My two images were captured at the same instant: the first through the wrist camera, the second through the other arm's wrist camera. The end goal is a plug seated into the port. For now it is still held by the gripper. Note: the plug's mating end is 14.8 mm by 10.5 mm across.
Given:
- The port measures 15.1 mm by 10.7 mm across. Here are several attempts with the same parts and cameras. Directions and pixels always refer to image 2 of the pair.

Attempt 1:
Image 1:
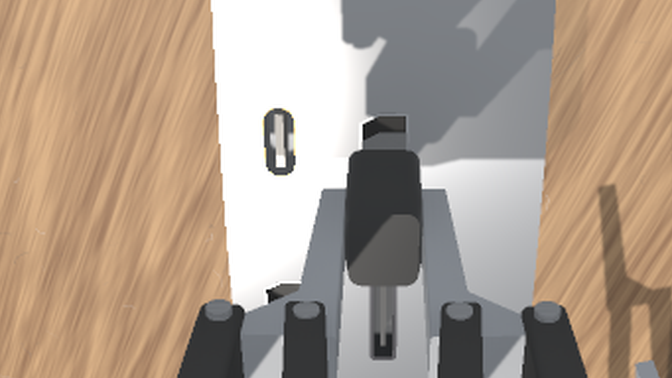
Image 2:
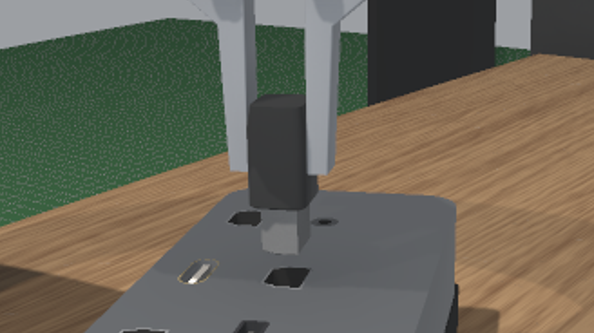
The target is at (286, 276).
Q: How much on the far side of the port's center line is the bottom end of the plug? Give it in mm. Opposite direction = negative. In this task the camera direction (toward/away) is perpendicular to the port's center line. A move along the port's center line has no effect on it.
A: 0.0
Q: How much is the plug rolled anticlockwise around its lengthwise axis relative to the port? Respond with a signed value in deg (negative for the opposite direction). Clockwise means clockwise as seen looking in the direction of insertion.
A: 0
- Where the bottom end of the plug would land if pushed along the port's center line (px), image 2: (286, 276)
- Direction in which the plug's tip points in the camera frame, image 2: [0.00, 0.95, 0.30]

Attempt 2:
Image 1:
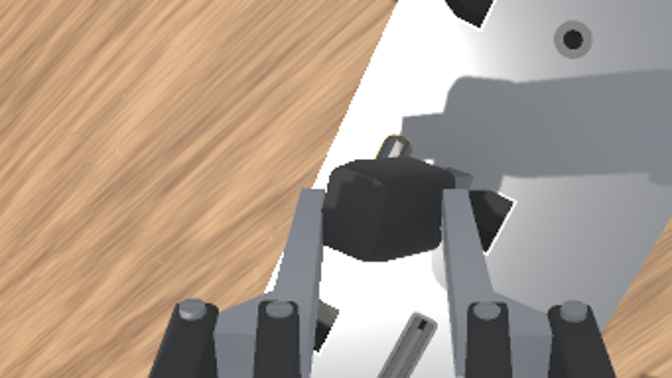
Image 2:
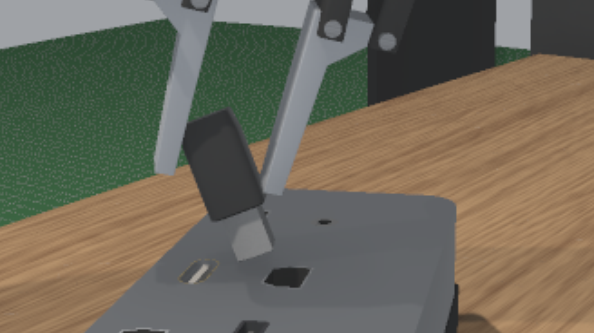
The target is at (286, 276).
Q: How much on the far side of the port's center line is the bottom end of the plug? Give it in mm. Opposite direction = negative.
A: 5.1
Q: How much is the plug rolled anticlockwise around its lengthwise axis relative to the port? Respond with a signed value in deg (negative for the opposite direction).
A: 14
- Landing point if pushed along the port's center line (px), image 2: (257, 271)
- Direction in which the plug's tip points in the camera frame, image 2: [0.34, 0.92, 0.17]

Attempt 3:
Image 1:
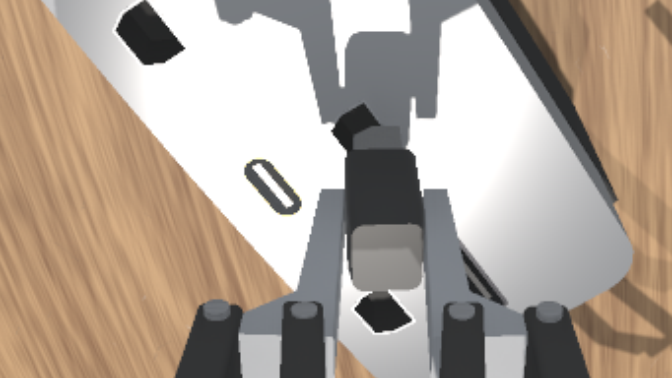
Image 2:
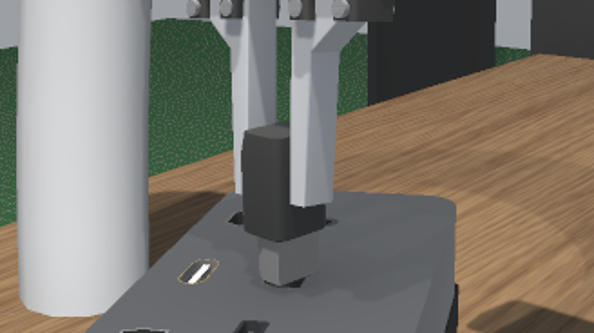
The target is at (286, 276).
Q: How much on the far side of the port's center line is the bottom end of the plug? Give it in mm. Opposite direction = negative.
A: -4.6
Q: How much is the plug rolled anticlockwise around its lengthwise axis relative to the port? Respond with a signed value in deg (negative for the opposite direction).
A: -33
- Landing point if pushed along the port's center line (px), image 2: (286, 282)
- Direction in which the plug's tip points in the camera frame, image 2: [0.00, 0.95, 0.30]

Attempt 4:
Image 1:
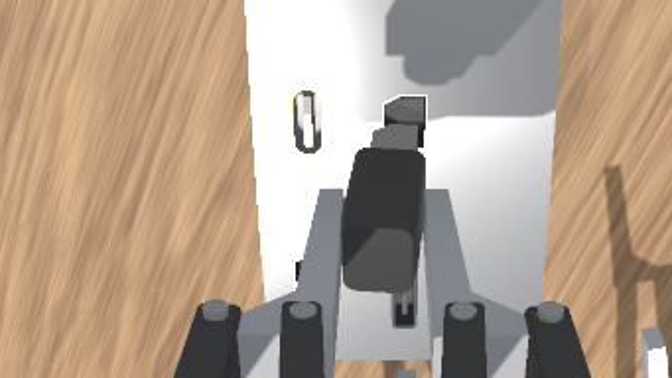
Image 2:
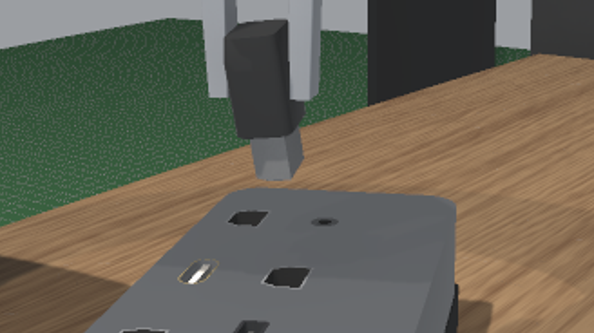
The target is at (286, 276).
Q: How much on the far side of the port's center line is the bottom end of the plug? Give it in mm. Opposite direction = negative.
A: 6.5
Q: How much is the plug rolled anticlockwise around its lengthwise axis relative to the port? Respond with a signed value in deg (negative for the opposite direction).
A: -1
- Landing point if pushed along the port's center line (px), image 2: (282, 268)
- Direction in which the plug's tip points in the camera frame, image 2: [0.13, 0.90, 0.41]
